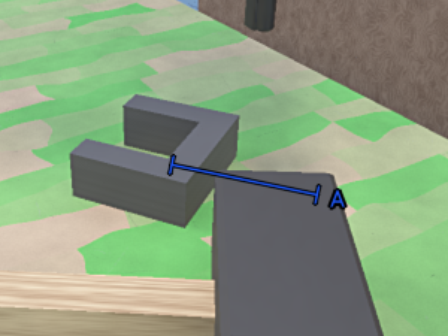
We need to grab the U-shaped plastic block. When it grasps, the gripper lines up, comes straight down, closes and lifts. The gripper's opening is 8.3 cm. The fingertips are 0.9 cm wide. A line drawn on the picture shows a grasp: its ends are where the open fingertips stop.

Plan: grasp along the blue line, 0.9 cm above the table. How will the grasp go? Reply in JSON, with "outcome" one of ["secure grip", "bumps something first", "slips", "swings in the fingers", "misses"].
{"outcome": "secure grip"}
